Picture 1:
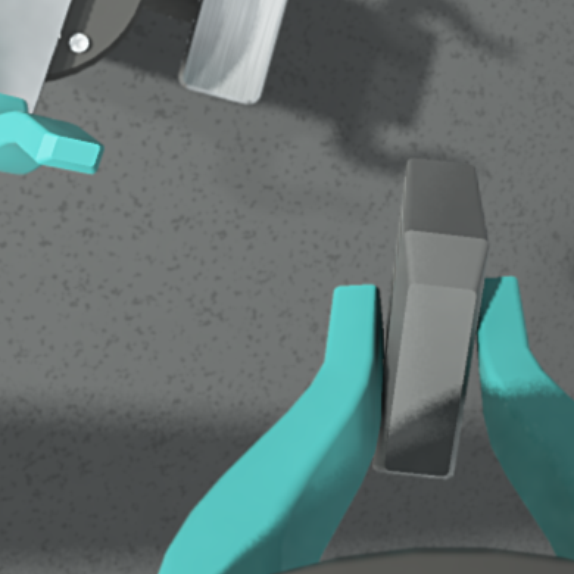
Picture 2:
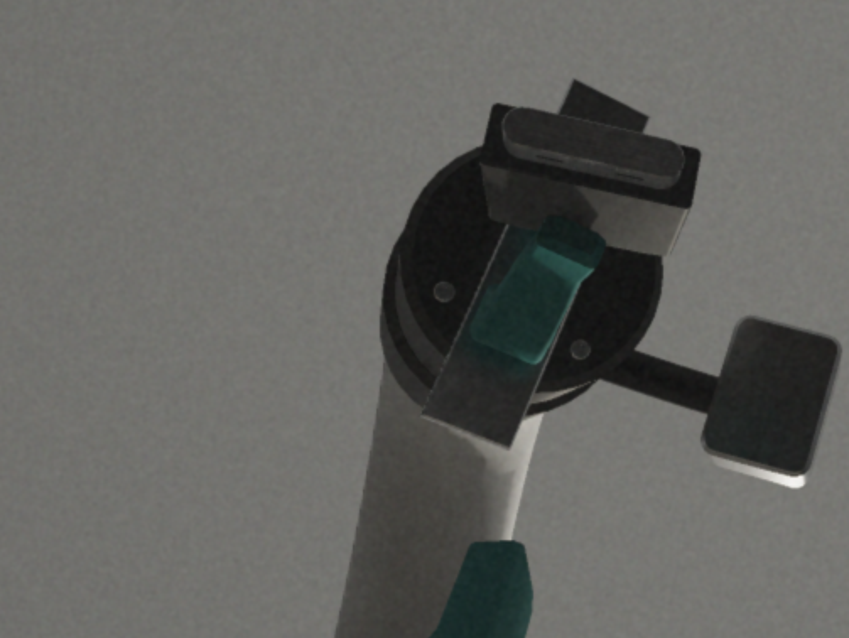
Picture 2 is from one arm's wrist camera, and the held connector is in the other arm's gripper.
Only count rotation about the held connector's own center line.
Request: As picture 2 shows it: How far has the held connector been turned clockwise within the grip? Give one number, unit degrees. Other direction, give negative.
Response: -11
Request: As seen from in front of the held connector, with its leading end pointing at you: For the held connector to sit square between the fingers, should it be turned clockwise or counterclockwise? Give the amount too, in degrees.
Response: 11 degrees clockwise
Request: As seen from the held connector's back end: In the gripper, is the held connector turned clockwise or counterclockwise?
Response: Clockwise
